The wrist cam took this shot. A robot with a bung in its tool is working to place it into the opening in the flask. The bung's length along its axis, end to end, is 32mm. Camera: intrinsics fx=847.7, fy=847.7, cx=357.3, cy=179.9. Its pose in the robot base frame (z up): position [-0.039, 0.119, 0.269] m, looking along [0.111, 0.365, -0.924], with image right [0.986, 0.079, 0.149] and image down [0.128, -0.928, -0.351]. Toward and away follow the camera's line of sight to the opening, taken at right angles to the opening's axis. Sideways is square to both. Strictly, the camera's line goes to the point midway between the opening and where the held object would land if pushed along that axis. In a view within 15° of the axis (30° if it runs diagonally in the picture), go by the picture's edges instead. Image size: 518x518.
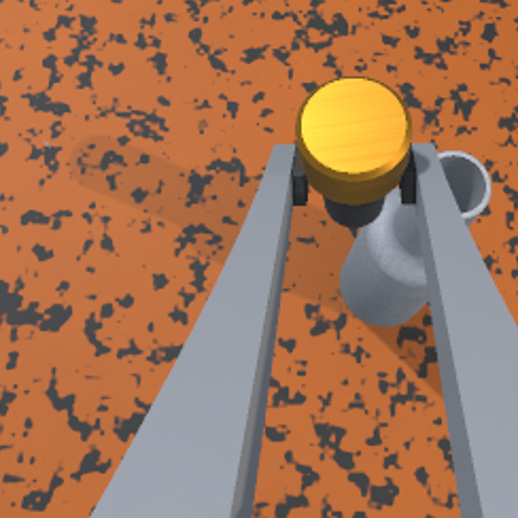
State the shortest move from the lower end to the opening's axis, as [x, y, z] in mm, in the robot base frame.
[25.8, 15.8, 0.0]
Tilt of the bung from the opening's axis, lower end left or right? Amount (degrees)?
Right, 8°
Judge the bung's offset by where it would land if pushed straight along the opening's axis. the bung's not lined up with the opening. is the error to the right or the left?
to the left
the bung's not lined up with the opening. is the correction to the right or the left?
to the right
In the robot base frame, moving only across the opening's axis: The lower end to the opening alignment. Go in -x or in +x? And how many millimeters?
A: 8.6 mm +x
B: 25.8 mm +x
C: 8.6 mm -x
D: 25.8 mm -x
B
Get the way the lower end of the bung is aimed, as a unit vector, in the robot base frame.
[0.15, -0.02, -0.99]
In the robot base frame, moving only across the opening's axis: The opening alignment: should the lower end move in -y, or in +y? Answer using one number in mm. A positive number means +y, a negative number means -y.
15.8
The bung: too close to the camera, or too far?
Too close
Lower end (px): (354, 199)
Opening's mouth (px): (456, 183)
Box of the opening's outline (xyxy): [426, 155, 485, 213]
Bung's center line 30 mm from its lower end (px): (353, 130)
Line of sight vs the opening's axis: 26°
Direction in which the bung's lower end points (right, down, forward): [0.00, 0.38, 0.92]
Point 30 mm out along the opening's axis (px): (495, 130)
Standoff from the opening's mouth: 24.3 mm
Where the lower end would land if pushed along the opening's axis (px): (338, 236)
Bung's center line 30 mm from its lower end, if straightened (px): (381, 136)
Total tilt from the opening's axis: 9°
